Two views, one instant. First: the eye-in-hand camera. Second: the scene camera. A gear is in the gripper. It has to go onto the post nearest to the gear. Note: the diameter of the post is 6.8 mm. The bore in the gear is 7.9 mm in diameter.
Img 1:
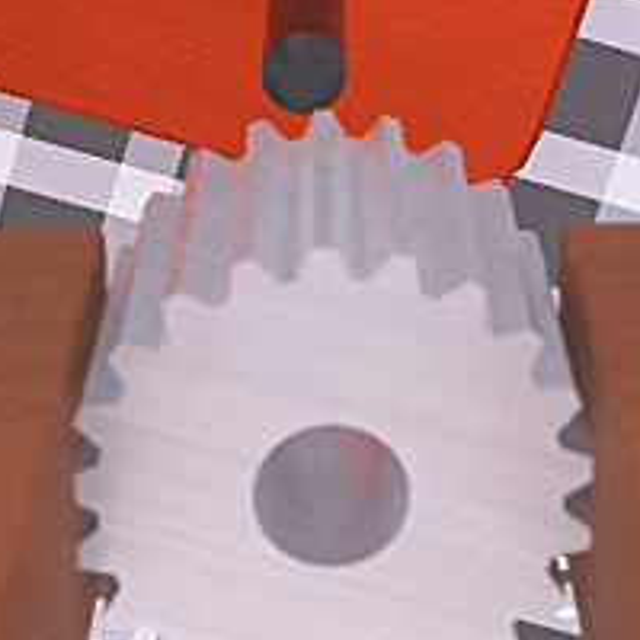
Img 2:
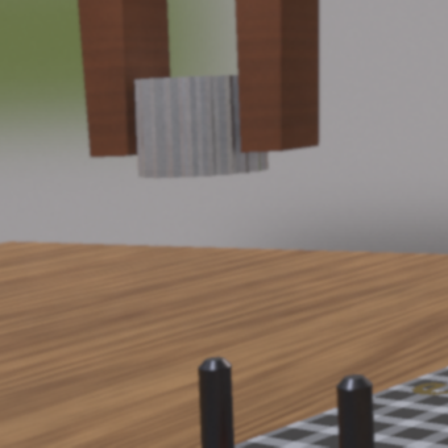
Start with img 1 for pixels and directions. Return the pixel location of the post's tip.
[303, 79]
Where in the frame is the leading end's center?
[330, 321]
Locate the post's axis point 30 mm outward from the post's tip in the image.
[297, 231]
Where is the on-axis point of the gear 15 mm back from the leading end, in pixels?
[331, 447]
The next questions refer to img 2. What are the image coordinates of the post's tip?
[214, 358]
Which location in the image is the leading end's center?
[204, 172]
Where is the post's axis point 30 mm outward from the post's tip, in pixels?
[208, 212]
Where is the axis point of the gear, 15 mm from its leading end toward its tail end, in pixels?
[201, 100]
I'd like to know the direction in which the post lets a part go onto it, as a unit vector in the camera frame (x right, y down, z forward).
[0.05, 1.00, -0.03]
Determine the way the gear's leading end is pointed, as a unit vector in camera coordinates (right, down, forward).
[0.05, 1.00, -0.03]
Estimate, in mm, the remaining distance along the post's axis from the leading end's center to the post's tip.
37.9 mm
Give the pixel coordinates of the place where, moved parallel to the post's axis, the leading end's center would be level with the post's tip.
[211, 355]
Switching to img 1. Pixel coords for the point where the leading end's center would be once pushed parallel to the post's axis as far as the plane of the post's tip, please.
[330, 109]
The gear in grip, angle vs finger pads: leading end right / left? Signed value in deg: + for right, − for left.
0
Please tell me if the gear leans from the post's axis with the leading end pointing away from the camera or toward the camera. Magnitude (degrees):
0 deg
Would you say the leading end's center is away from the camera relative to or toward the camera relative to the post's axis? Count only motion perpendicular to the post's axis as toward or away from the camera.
away
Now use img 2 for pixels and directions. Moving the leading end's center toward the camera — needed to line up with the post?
yes
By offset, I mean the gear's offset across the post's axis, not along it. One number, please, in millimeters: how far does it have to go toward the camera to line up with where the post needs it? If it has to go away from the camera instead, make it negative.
+3.1 mm
